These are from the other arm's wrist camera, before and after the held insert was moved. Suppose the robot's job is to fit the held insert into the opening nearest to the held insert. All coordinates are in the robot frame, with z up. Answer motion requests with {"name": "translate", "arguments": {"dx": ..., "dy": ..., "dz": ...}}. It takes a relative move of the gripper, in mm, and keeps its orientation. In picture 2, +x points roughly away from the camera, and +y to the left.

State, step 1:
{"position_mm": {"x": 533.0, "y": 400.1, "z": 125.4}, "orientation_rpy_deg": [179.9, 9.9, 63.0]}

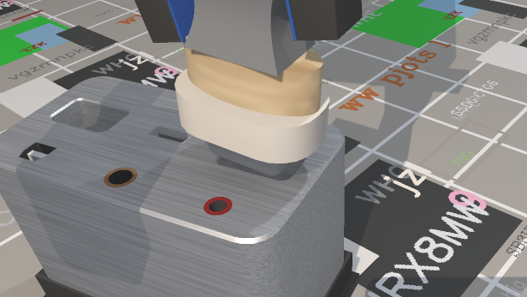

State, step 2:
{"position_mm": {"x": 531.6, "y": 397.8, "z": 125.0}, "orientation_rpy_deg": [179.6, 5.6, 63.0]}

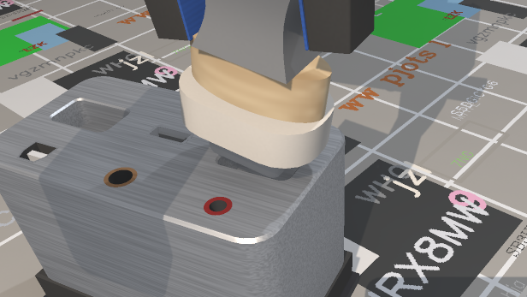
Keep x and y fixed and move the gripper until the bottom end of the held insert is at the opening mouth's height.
{"name": "translate", "arguments": {"dx": 0.0, "dy": 0.0, "dz": -2.0}}
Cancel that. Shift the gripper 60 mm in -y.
{"name": "translate", "arguments": {"dx": 0.0, "dy": -60.0, "dz": 0.0}}
